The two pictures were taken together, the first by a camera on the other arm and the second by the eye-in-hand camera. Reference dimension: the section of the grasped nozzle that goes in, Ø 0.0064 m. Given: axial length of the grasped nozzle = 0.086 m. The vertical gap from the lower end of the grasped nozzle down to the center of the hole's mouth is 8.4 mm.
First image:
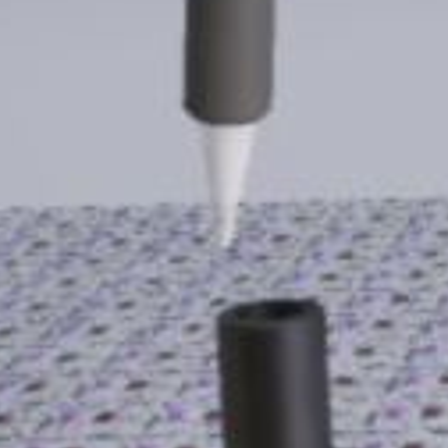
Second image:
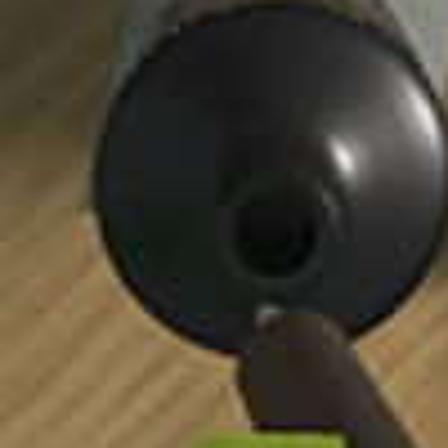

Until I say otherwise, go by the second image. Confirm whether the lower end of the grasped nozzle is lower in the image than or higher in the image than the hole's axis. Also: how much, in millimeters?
5.1 mm lower

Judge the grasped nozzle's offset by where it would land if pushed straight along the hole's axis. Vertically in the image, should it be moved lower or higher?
Higher

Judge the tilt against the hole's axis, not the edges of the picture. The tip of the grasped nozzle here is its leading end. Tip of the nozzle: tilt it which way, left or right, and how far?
10° to the right

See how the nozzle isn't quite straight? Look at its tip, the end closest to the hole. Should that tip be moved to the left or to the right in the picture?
Right
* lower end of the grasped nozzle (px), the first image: [223, 245]
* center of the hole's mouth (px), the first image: [270, 311]
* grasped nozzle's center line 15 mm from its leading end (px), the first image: [227, 116]
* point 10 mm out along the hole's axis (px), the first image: [265, 223]
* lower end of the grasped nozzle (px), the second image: [264, 312]
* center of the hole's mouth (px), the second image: [275, 234]
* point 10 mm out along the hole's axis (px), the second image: [274, 261]
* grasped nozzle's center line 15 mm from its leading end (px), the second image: [291, 364]
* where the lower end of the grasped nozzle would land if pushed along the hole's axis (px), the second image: [265, 286]
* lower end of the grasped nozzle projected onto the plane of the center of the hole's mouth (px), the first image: [227, 318]
